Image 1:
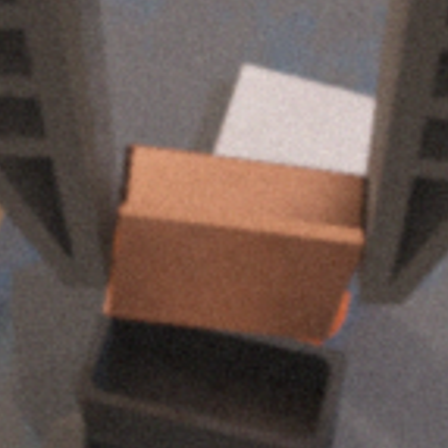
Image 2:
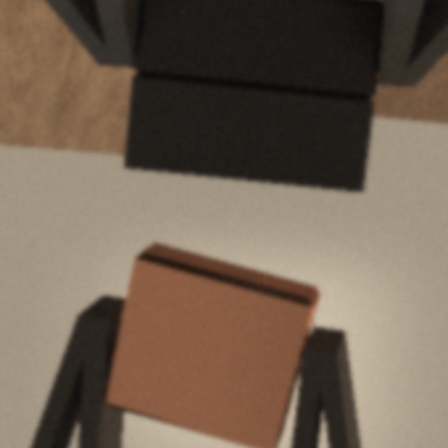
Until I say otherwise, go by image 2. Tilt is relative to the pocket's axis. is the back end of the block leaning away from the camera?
yes
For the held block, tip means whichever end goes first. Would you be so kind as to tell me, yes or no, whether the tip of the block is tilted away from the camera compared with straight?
No
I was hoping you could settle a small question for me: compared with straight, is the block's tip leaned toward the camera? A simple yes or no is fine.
Yes
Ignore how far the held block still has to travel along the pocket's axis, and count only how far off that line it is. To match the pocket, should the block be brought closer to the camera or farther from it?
Closer
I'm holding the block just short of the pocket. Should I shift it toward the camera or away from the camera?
I should shift it toward the camera.
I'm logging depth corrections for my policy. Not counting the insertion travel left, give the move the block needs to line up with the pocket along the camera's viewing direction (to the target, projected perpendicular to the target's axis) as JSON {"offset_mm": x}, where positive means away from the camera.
{"offset_mm": -3}
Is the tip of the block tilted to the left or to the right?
The tip is tilted to the right.
